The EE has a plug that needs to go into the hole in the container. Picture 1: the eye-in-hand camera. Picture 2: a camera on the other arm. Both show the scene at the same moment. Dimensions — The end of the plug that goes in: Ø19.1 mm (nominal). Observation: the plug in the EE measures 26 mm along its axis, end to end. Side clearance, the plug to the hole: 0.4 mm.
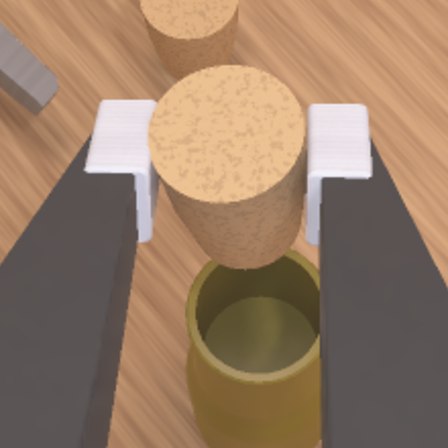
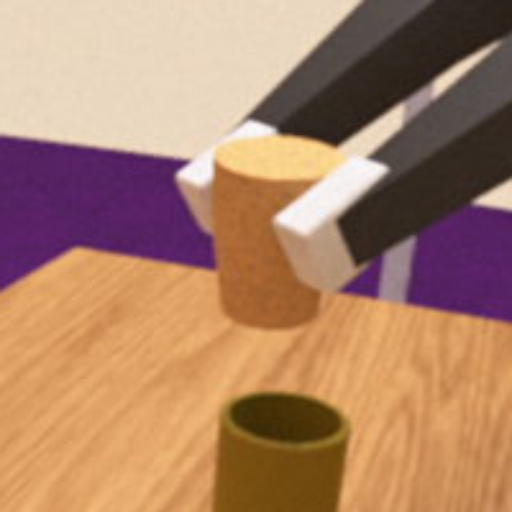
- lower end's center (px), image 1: [247, 219]
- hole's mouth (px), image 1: [259, 311]
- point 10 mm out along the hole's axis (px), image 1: [258, 292]
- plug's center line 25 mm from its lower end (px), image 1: [226, 134]
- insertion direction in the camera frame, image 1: [-0.01, 0.39, 0.92]
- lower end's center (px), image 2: [269, 307]
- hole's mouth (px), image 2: [285, 417]
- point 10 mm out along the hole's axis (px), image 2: [291, 364]
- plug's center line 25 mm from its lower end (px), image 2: [279, 160]
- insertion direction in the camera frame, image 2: [-0.09, 0.94, 0.33]
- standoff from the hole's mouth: 21.9 mm
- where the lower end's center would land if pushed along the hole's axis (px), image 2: [256, 428]
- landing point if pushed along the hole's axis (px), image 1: [249, 266]

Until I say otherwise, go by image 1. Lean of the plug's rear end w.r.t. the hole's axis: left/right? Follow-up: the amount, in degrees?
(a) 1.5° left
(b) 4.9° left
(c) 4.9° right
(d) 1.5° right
b

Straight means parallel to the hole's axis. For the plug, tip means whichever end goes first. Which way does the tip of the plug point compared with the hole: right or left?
Right

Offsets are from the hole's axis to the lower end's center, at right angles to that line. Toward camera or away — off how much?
7.4 mm away from the camera.

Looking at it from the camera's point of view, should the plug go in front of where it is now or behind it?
front

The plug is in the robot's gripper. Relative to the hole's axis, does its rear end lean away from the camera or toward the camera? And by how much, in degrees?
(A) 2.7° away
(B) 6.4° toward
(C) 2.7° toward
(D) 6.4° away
D

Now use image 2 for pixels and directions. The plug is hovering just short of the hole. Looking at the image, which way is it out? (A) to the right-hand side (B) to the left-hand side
B

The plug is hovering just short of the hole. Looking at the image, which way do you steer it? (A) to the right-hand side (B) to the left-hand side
A

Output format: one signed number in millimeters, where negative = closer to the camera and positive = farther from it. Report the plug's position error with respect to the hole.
-5.8

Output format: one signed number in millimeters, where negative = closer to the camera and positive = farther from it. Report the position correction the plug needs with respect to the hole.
5.8
